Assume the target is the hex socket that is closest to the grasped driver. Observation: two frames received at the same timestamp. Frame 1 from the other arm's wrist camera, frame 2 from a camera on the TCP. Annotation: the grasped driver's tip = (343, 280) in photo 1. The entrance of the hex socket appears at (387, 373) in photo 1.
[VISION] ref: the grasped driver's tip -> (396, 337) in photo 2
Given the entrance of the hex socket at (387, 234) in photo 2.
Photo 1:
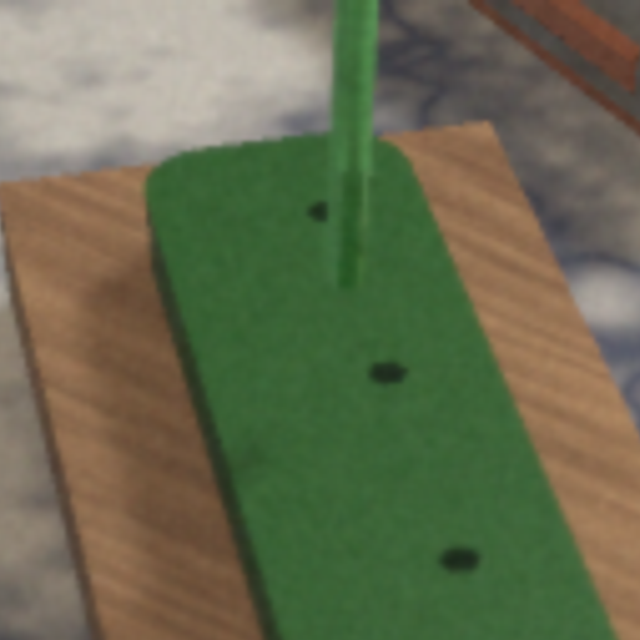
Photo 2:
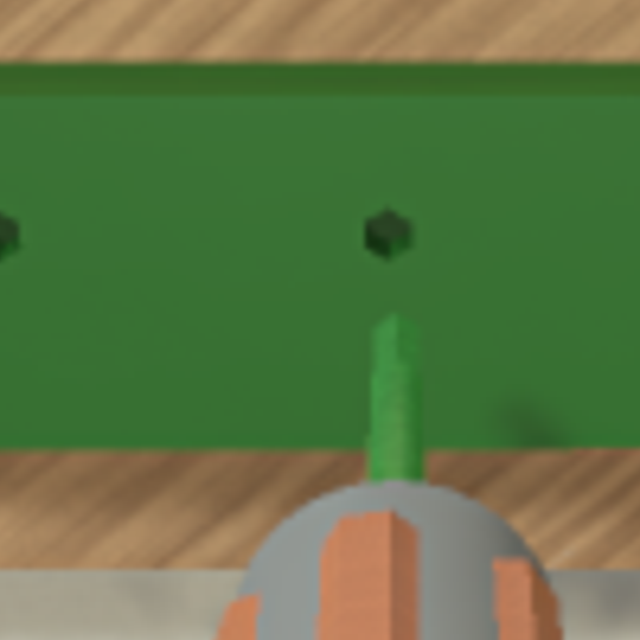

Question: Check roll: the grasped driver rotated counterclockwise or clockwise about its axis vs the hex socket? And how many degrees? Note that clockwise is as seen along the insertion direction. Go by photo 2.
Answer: Unclear from this view: somewhere between 26 degrees clockwise and 5 degrees counterclockwise. A closer look or another angle would help.
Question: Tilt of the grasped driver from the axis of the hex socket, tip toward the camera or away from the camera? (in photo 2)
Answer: away
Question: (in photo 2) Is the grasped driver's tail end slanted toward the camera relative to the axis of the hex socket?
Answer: yes
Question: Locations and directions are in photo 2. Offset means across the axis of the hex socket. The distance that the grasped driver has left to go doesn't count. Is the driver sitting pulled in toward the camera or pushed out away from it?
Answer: Pushed out away from the camera, 3 mm.
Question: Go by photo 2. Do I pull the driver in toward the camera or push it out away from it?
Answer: Pull it in toward the camera, 3 mm.
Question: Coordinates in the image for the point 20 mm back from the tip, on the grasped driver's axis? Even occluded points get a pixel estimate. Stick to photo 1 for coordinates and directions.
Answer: (355, 31)
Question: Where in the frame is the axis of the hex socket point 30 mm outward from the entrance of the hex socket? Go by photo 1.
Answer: (381, 5)
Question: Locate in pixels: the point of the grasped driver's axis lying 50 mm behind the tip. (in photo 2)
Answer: (396, 623)
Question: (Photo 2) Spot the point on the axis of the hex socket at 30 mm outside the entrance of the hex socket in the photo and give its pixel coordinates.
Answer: (371, 408)
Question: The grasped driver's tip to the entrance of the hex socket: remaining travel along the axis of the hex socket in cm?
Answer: 0.9 cm
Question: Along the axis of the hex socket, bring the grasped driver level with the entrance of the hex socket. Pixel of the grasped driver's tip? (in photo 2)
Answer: (401, 287)
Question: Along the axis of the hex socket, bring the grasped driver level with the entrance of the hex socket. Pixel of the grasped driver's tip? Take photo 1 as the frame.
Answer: (347, 384)
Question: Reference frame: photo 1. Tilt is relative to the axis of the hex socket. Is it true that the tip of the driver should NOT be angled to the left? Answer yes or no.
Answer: yes
